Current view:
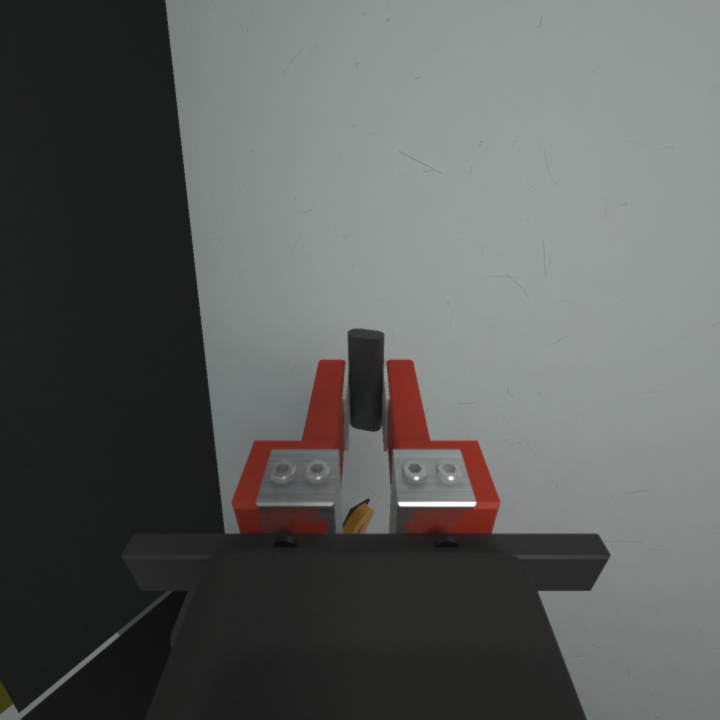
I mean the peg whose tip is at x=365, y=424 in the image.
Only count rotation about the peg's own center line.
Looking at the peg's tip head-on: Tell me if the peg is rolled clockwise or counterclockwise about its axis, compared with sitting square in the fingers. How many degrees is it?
17 degrees counterclockwise

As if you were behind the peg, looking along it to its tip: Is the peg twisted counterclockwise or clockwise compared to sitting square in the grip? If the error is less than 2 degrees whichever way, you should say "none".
Clockwise
